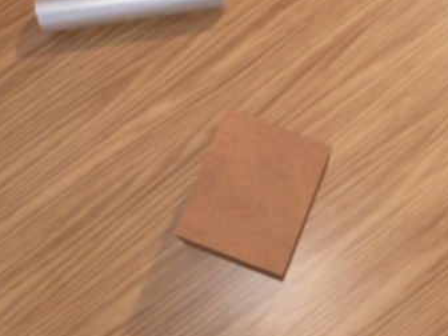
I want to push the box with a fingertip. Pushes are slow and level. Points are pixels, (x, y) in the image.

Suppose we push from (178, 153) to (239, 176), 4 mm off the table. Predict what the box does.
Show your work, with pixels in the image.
In the image, it goes mostly right.
The center of mass is at (256, 197). Projected to the push's height, it's at (257, 204).
The push's line passes above the center of mass.
Pushing right, above the center of mass, turns it clockwise.
Answer: It slides, and turns clockwise by about 15° (seen from above).
